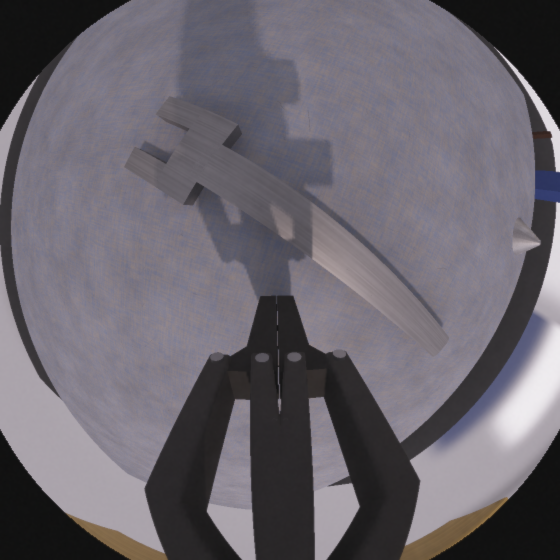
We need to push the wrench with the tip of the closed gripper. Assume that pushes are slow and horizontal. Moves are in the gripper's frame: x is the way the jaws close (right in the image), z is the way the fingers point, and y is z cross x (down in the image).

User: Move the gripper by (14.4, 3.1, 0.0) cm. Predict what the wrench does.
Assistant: It slides, and turns counterclockwise by about 10° (seen from above).

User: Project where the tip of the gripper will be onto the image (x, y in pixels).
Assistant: (440, 328)

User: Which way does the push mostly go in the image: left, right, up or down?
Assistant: right

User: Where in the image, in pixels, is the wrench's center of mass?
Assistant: (322, 239)

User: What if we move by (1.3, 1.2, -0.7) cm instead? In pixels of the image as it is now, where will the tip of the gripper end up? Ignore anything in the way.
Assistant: (298, 329)
